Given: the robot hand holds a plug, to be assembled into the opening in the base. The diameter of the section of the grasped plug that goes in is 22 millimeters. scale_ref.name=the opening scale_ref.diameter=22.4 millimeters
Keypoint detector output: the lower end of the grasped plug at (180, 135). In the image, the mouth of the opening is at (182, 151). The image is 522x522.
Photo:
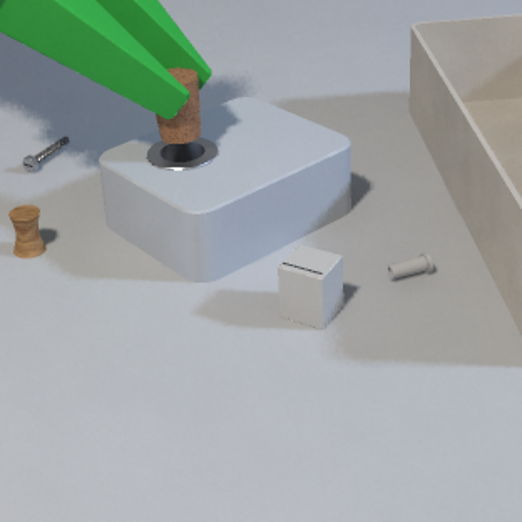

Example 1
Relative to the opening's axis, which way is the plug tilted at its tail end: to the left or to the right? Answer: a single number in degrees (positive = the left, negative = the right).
3
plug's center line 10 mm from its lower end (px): (178, 116)
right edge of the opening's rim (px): (204, 149)
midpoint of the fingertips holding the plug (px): (192, 96)
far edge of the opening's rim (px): (181, 141)
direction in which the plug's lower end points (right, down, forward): [0.15, 0.91, 0.40]
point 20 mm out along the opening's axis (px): (179, 115)
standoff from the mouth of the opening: 9.0 mm
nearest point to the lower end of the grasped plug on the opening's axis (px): (180, 135)
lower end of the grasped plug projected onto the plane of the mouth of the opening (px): (182, 151)
